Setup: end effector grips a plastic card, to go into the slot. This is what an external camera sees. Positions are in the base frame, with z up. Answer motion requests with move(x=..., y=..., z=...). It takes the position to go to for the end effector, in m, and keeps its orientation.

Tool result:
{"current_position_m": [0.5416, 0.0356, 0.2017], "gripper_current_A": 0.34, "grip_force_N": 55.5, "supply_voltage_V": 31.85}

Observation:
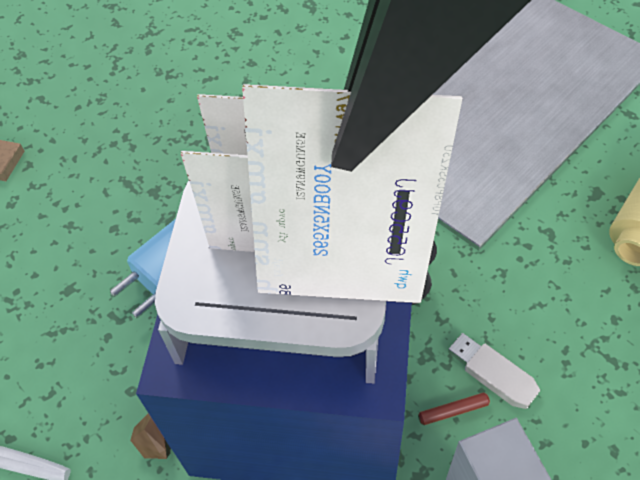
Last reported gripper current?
0.34 A
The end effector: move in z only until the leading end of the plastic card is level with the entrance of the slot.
move(x=0.5416, y=0.0356, z=0.2001)
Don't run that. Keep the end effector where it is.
move(x=0.5416, y=0.0356, z=0.2017)
